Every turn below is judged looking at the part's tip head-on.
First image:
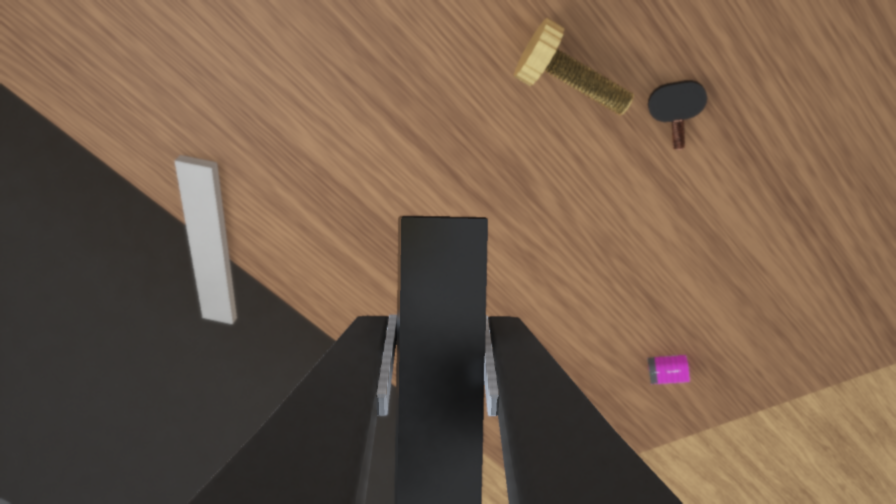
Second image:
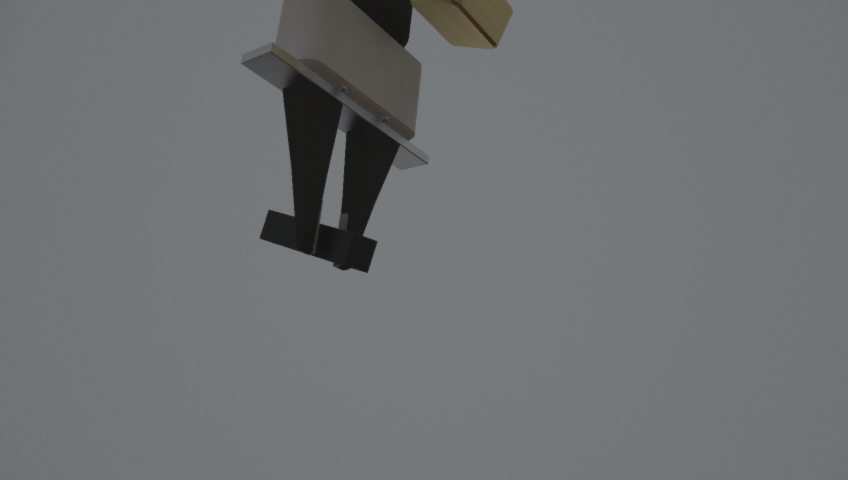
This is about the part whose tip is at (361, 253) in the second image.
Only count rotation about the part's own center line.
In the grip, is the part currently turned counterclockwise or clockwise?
counterclockwise
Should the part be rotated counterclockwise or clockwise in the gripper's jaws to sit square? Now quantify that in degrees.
clockwise, 5.9°
